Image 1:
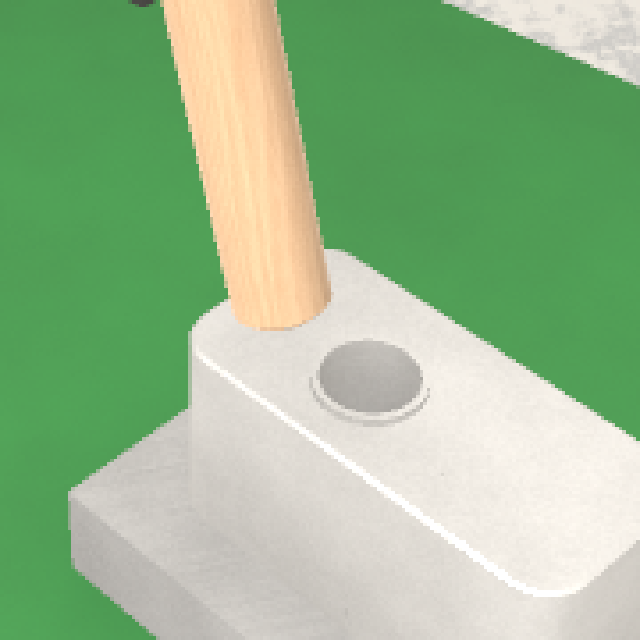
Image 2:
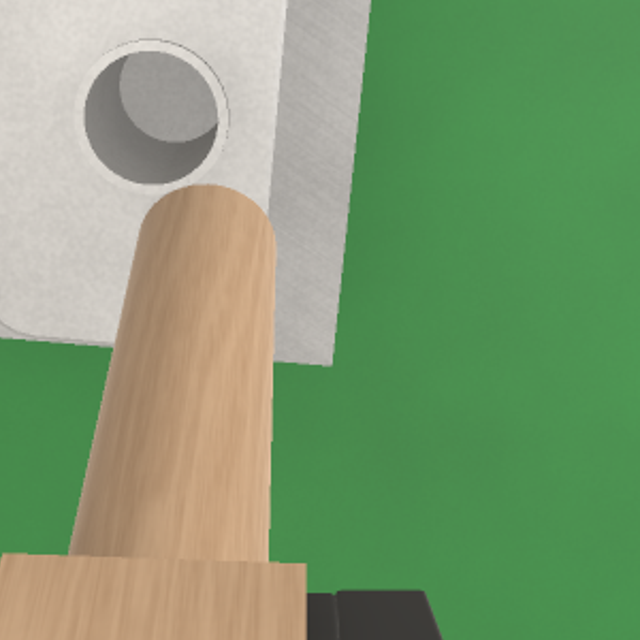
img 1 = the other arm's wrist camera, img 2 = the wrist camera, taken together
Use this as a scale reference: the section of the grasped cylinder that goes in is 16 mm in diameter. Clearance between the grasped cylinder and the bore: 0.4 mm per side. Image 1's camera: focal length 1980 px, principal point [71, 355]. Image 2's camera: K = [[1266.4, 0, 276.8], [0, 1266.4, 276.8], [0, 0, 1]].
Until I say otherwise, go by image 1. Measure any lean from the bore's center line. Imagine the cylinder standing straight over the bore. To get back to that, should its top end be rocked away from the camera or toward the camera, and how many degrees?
Toward the camera, 9.9 degrees.

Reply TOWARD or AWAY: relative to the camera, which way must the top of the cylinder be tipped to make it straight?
TOWARD

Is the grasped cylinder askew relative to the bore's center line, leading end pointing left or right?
Right

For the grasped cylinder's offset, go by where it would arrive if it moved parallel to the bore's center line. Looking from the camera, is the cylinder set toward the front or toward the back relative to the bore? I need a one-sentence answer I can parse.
It is set toward the back.

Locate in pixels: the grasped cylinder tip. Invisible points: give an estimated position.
[282, 305]

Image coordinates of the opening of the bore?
[370, 376]

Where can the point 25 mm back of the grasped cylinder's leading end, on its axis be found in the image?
[253, 169]

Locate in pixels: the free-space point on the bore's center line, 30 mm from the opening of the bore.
[383, 237]

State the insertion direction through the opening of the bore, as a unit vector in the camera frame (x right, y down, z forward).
[0.04, 0.71, 0.71]

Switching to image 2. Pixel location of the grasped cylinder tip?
[207, 241]

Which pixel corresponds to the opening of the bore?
[151, 118]

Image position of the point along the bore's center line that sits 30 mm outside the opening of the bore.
[122, 156]

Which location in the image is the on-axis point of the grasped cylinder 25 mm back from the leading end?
[192, 363]

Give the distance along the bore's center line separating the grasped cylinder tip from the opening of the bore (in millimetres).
13.4

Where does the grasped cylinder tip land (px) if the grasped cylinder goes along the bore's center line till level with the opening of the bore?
[213, 218]

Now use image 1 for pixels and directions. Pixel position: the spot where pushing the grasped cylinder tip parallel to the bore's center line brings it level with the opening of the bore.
[279, 365]

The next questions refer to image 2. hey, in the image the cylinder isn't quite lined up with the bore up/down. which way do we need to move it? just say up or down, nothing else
up

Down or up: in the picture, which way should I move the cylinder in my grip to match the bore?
up

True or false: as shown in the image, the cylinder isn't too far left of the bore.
True
